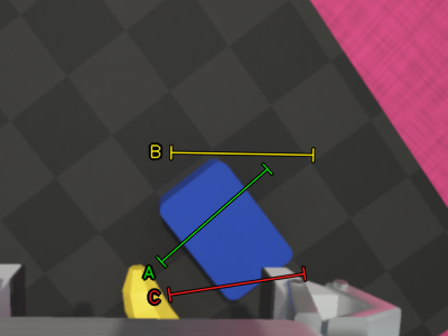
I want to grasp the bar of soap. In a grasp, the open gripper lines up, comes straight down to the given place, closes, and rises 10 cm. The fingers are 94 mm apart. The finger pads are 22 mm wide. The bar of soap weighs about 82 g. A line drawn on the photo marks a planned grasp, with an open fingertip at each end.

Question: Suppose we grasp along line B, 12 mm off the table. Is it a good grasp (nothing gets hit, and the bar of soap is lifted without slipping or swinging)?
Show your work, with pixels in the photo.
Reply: Open fingertips: [171, 152] and [313, 155]
Way in: clear.
The fingers overlap it by 12 mm from their tips.
They meet a corner or a slope.
That's too steep for friction to hold.
Answer: No
